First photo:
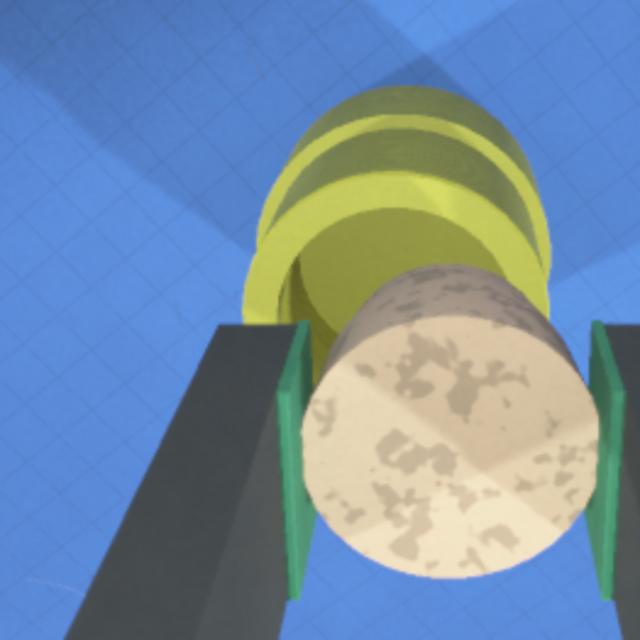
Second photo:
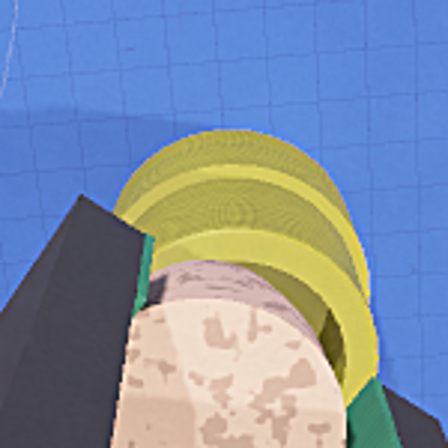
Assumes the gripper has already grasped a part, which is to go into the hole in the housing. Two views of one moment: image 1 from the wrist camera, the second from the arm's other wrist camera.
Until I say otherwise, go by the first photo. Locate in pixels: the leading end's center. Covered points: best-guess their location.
[447, 356]

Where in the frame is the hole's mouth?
[396, 321]

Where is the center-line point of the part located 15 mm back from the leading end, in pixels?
[450, 416]

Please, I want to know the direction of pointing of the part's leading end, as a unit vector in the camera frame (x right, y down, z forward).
[-0.02, -0.37, 0.93]

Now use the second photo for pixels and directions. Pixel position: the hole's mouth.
[235, 364]

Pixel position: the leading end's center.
[204, 349]

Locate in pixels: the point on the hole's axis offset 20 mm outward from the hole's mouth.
[239, 438]

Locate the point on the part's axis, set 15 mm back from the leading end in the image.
[203, 400]

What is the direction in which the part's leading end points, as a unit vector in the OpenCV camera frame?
[0.00, -0.30, 0.95]

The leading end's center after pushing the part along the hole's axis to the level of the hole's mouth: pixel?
[204, 328]

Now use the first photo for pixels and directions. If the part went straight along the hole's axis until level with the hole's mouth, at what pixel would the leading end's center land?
[447, 335]

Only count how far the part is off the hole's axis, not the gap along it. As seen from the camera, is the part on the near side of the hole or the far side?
far

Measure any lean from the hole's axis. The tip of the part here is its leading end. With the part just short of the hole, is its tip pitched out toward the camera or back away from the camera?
Out toward the camera

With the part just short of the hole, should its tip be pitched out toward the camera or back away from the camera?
Back away from the camera

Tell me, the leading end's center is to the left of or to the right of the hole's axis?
right

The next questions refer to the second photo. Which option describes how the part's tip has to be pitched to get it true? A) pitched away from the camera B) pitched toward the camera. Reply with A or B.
B

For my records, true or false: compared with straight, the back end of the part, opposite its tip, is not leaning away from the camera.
True

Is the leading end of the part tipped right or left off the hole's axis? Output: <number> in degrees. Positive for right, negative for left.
0
